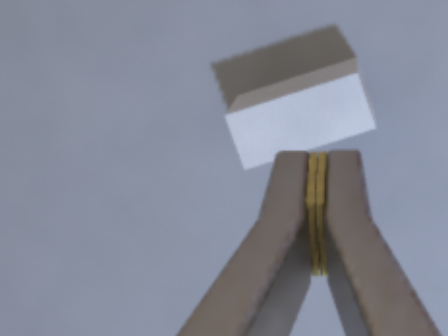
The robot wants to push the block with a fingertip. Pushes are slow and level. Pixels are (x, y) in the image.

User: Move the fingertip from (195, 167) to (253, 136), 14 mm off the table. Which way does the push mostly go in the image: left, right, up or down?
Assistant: right

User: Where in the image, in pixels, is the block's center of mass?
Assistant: (303, 111)

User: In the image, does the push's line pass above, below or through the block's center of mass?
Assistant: Through it

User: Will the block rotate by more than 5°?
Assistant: No
